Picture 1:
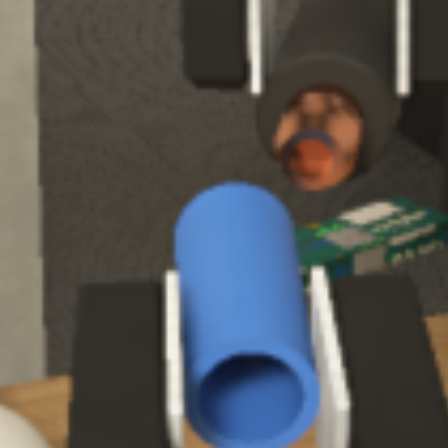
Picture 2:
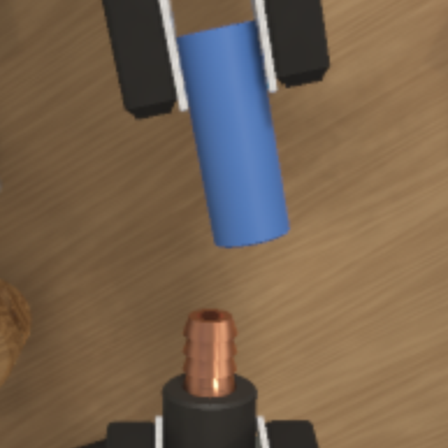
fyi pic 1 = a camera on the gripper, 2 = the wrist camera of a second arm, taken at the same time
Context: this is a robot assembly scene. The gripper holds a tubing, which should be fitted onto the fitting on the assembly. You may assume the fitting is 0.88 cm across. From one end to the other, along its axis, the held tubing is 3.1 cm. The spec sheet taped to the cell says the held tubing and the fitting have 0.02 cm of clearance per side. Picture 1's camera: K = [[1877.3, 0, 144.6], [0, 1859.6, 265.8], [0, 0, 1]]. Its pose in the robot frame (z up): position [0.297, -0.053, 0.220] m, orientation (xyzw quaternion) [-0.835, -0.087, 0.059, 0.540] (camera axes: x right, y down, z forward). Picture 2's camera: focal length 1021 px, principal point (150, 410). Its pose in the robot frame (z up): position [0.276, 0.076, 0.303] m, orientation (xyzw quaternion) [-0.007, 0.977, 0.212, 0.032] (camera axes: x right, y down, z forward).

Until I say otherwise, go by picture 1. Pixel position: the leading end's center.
(234, 235)

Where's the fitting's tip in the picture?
(311, 159)

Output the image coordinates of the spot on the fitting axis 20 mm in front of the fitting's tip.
(286, 234)

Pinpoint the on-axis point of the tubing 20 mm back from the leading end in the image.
(244, 334)

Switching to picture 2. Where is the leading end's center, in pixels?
(252, 237)

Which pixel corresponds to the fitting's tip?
(210, 315)

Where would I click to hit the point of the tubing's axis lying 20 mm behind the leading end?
(229, 106)

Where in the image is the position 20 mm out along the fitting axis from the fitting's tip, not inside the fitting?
(212, 187)

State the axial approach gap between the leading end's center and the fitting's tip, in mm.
11.4

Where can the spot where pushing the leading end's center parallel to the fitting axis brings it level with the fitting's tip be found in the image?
(250, 307)

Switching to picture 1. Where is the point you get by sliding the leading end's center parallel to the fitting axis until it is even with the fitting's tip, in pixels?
(251, 193)

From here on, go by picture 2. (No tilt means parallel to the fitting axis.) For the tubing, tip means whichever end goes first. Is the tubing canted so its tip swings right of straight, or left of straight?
Right

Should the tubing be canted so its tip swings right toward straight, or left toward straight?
Left

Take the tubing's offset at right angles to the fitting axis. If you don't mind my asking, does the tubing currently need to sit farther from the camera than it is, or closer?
closer

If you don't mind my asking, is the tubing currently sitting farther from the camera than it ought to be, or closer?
farther

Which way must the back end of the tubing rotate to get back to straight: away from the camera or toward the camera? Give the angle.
Toward the camera, 3°

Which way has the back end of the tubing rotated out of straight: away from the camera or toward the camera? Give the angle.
Away from the camera, 3°

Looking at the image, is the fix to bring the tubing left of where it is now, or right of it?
The fix is to bring it left.

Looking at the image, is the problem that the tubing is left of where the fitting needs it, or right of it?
It's right of it.
